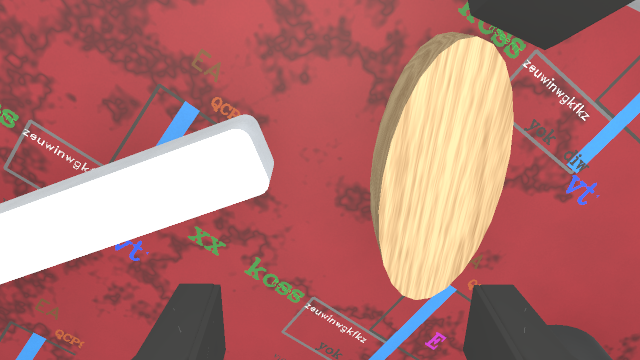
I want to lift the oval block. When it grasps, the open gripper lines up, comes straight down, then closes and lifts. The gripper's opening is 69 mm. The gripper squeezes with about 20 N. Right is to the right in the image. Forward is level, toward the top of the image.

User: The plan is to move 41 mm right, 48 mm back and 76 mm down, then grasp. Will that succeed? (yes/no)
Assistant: no

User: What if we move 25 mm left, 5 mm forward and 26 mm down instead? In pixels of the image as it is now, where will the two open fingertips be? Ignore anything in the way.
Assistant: (160, 255) and (368, 256)

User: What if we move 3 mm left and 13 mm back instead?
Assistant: (215, 353) and (450, 353)
